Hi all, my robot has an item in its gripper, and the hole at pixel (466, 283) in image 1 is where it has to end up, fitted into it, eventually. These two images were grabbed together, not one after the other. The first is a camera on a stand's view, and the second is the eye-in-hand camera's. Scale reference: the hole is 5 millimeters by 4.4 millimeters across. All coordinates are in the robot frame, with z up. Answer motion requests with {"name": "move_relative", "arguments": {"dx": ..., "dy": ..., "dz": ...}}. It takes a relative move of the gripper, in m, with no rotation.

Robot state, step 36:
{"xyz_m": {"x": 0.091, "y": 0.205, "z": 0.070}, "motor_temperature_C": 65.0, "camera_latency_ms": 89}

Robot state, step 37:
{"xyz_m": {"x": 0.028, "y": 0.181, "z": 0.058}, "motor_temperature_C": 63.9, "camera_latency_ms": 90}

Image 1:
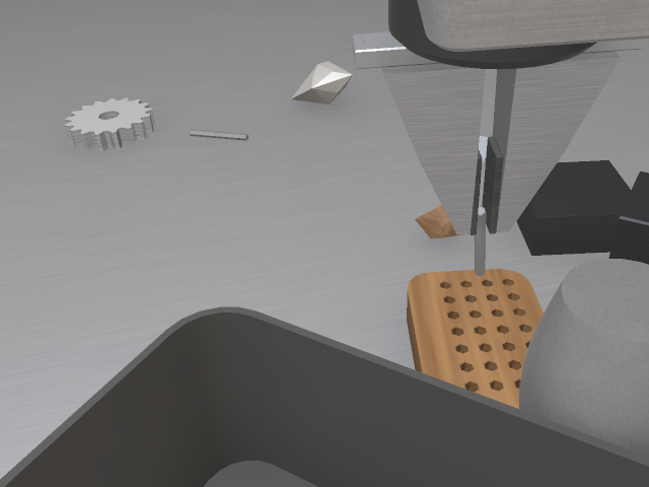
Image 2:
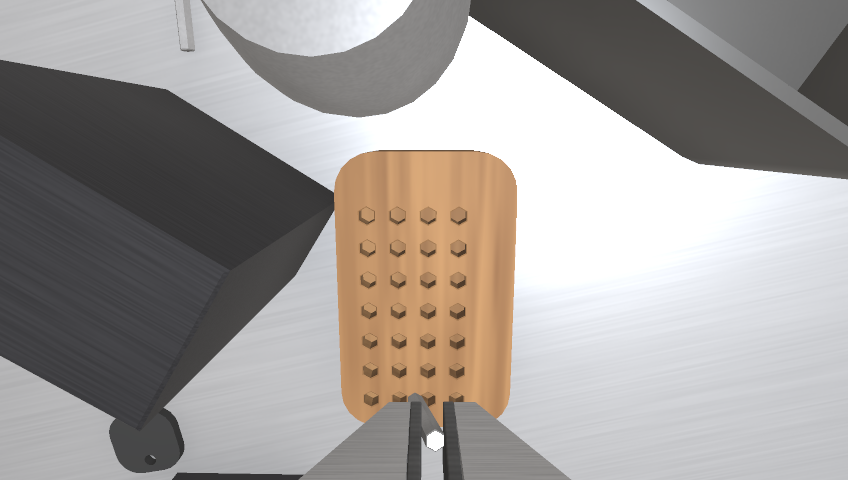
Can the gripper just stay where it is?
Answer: {"name": "move_relative", "arguments": {"dx": 0.000, "dy": 0.000, "dz": 0.000}}
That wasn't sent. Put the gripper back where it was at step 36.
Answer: {"name": "move_relative", "arguments": {"dx": 0.063, "dy": 0.024, "dz": 0.012}}
